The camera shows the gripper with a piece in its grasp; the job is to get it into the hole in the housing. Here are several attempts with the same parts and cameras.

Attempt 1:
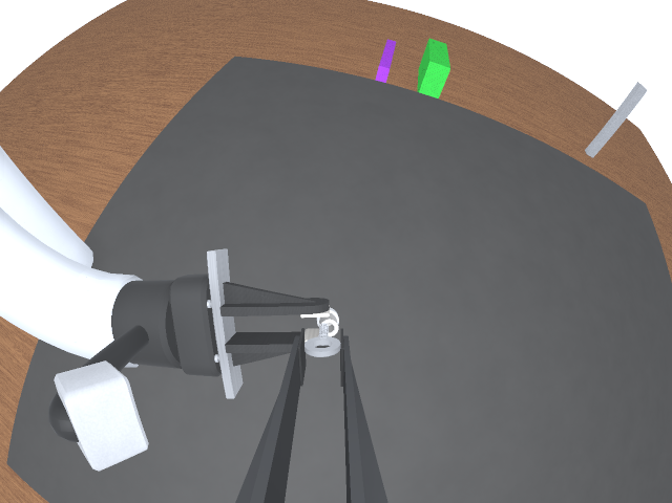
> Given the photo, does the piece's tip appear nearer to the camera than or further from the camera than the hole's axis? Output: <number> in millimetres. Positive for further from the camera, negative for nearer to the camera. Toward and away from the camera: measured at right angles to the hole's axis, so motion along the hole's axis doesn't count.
-1.7
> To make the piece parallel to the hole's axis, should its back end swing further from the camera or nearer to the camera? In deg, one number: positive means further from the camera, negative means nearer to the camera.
-4
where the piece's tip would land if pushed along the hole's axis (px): (324, 326)

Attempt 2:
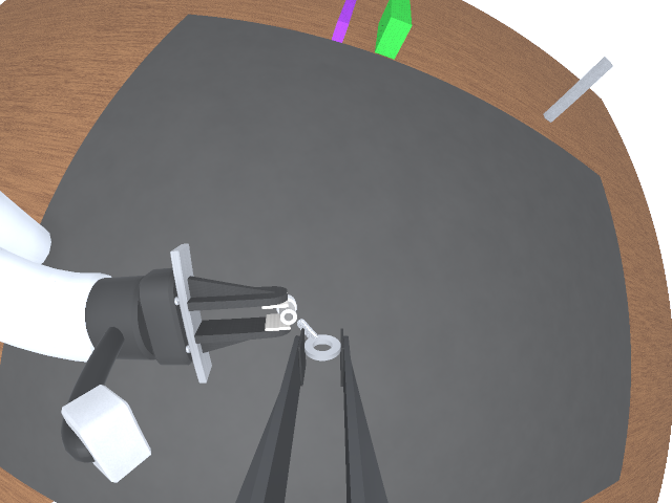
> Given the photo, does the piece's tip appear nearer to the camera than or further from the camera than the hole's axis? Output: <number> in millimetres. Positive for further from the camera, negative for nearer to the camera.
-5.9
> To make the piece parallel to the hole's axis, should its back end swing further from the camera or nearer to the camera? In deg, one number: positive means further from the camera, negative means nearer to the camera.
-9
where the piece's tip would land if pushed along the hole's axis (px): (296, 306)

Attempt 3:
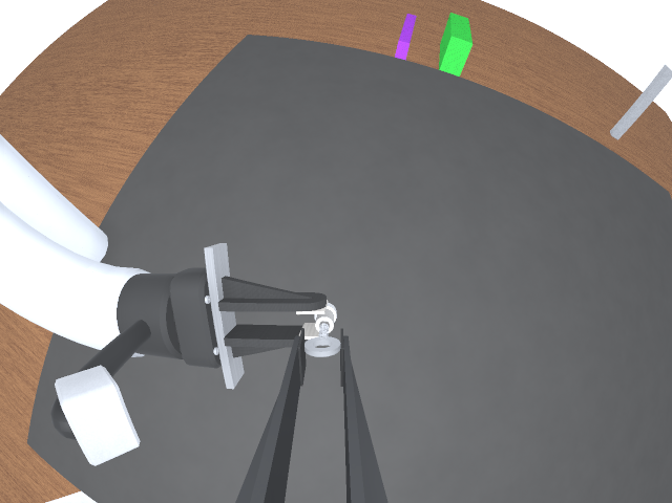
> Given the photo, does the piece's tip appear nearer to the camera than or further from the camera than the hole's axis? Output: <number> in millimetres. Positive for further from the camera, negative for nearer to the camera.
0.0
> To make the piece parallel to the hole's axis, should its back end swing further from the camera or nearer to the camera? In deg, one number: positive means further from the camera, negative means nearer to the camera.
0
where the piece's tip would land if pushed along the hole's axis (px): (324, 325)

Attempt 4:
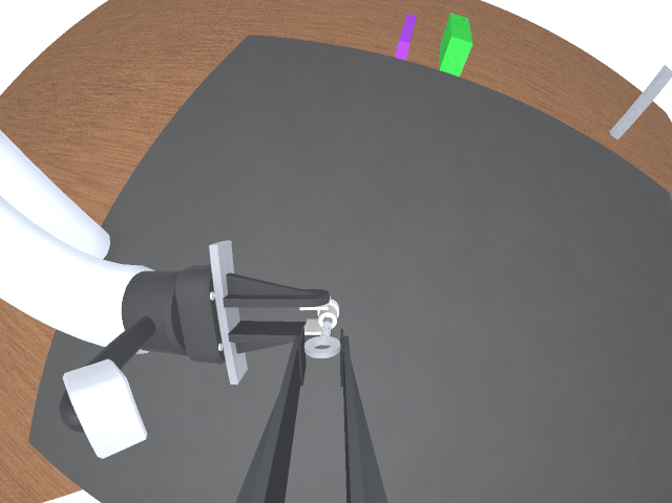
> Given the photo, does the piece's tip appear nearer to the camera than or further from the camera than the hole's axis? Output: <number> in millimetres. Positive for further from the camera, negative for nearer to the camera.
-0.2
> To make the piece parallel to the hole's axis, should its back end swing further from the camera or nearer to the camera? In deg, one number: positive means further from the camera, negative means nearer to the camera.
-4
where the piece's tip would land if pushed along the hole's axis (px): (327, 321)

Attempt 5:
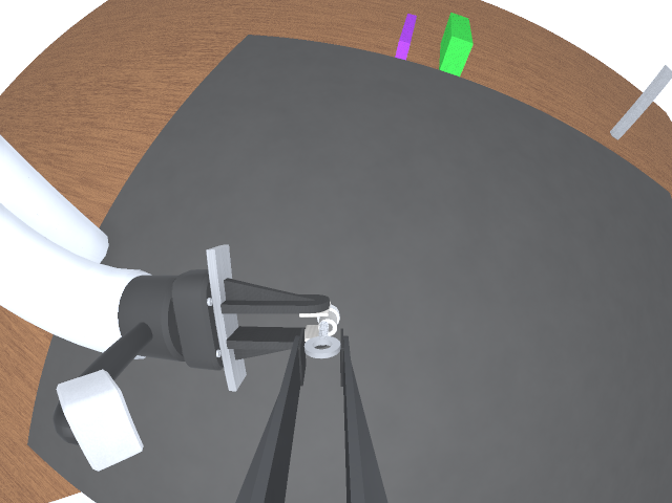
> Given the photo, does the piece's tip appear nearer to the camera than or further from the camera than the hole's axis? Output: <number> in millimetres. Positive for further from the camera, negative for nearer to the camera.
-2.2
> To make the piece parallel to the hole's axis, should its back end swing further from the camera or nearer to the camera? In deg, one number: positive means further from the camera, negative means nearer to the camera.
-4
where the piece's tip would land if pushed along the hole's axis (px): (324, 324)

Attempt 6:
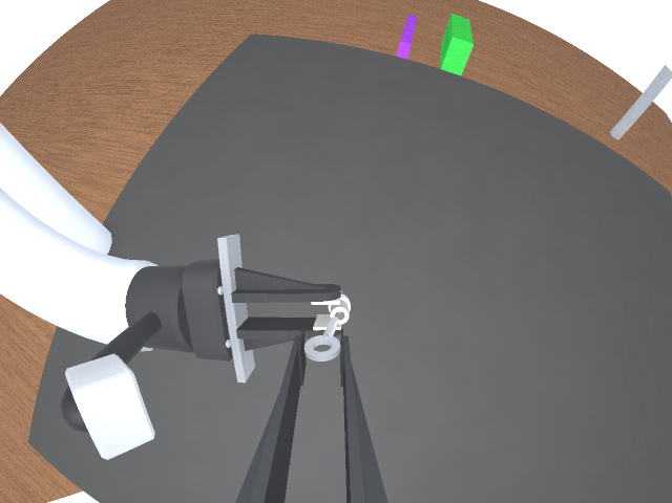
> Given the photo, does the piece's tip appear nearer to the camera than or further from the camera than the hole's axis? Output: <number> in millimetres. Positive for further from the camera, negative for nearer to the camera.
0.8
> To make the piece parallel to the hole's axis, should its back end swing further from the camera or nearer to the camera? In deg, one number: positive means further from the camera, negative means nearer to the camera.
-13
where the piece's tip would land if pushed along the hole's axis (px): (335, 317)

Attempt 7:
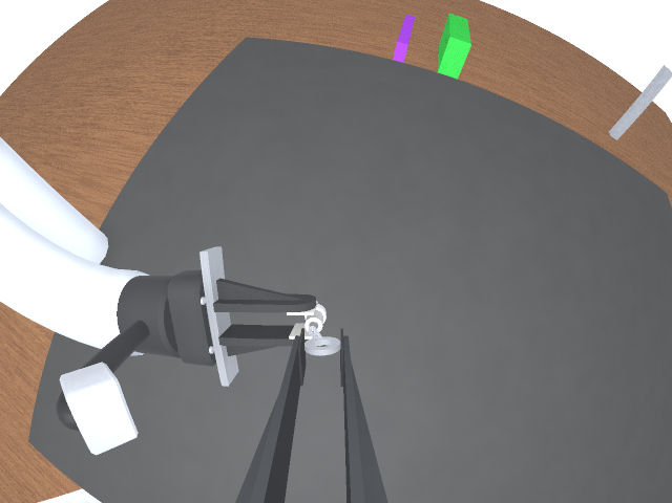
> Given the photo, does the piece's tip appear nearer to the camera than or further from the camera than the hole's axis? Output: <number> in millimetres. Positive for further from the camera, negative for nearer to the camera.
-1.8
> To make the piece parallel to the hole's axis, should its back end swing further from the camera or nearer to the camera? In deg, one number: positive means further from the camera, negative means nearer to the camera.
7
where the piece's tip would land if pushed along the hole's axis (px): (313, 323)

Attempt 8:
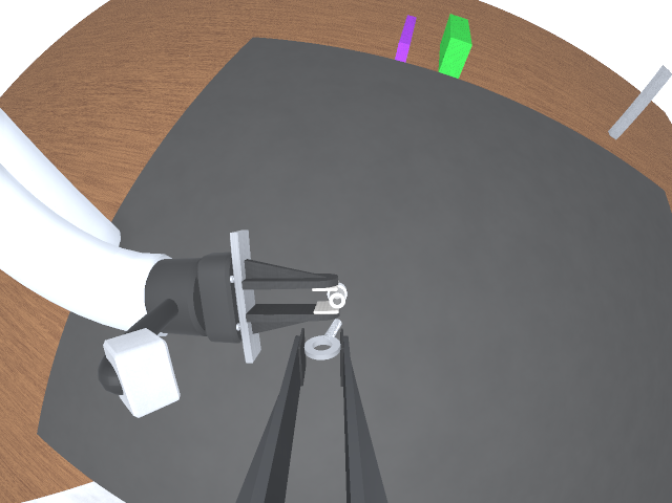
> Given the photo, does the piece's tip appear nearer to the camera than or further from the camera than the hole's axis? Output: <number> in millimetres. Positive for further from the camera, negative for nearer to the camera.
3.2
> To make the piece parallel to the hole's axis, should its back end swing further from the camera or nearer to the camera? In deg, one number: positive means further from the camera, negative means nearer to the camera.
-9
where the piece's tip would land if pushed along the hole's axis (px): (337, 305)
